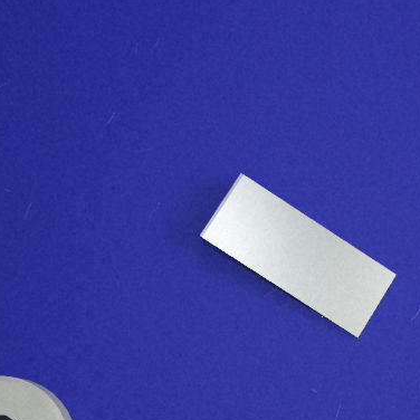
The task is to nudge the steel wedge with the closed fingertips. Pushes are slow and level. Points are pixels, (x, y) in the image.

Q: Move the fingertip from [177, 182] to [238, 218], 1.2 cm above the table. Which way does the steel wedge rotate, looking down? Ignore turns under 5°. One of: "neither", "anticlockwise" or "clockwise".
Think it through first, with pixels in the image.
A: In the image, it goes mostly right.
The center of mass is at [279, 244].
The push's line passes through the center of mass.
Pushing right, through the center of mass, slides it with almost no turn.
Answer: neither
